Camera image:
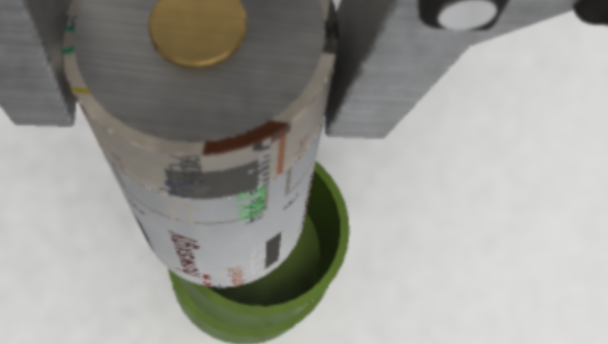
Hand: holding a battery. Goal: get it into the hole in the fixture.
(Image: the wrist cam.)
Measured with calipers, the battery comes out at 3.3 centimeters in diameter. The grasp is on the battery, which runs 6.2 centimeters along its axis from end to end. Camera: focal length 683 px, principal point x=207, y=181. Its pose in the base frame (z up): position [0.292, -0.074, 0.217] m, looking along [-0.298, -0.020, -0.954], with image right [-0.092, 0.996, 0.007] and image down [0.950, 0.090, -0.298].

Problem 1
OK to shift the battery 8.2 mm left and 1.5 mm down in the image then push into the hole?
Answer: Not yet. That move goes the wrong way. Tilt the battery's upper end 4° right and 5° down in the image, pivoting on its tip. Move the battery 8.2 mm right and 1.5 mm down in the image. Then slide it straight in.
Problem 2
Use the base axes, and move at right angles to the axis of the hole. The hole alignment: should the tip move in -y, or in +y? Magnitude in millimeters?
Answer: +y, 8.3 mm
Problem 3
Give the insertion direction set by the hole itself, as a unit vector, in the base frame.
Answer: [0.00, 0.00, -1.00]
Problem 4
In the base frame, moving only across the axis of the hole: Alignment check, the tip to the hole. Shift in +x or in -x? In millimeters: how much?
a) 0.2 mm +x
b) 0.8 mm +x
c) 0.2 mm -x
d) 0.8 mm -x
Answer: b
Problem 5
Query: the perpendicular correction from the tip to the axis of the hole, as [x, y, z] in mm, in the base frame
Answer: [0.8, 8.3, 0.0]
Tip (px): x=221, y=206
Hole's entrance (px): x=259, y=224
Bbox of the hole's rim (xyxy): [178, 148, 340, 306]
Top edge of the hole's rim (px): x=257, y=148
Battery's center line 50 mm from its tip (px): x=204, y=76
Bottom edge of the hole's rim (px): x=261, y=306
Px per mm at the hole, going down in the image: 4.6
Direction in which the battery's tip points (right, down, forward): [0.07, 0.38, 0.92]
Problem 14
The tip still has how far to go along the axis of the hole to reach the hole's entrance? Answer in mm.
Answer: Unclear from nearly end-on: roughly 0 to 14 mm. A look from the side would help.
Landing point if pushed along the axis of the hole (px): x=220, y=217
